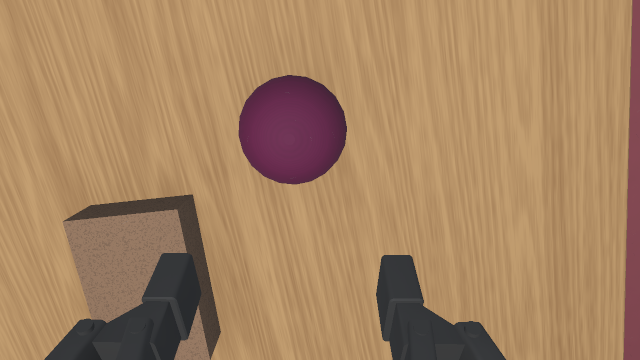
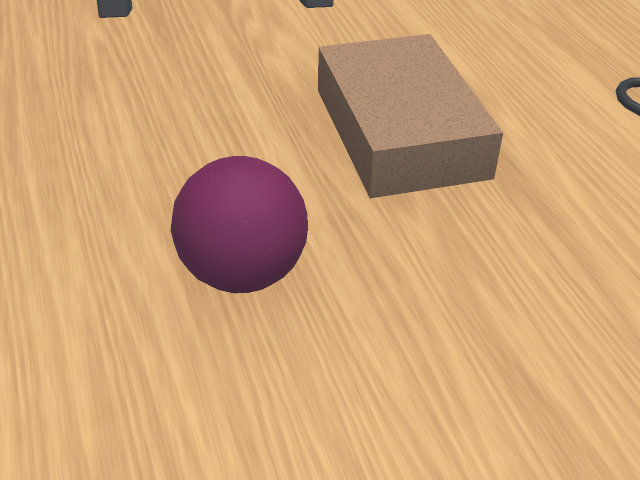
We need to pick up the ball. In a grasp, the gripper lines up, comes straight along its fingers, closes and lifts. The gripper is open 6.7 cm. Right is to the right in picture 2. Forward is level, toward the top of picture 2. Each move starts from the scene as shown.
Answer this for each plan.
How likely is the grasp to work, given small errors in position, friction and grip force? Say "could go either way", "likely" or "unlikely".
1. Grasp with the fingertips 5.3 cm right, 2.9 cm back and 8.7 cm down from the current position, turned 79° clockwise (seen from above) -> unlikely
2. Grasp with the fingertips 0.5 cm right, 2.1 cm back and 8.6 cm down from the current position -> could go either way
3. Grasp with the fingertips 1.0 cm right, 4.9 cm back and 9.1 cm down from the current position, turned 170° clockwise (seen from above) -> likely
